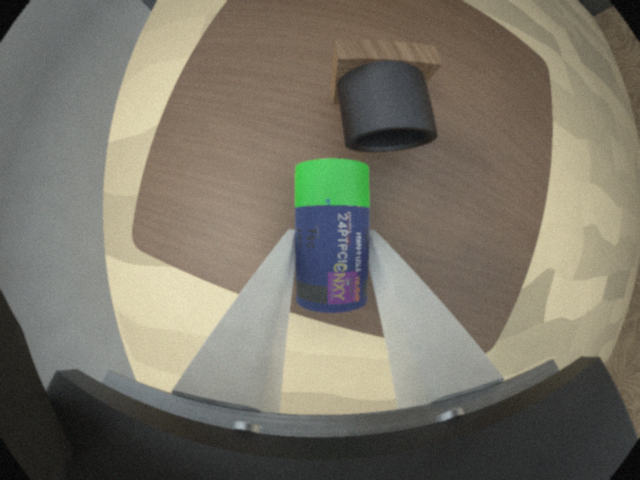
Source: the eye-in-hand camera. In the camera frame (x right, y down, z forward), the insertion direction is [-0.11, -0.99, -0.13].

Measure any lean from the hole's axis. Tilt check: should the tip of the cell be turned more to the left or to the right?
left
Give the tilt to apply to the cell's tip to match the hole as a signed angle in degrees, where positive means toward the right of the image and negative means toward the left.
-5°
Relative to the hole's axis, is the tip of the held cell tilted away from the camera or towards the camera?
Away
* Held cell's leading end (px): (332, 167)
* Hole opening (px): (391, 141)
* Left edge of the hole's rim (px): (355, 145)
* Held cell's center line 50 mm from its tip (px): (331, 277)
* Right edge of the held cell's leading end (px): (368, 166)
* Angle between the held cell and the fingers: 63°
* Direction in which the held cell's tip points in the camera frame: [0.00, -1.00, -0.08]
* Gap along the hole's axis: 9.2 mm
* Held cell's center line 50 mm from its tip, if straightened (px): (342, 275)
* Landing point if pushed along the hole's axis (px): (329, 148)
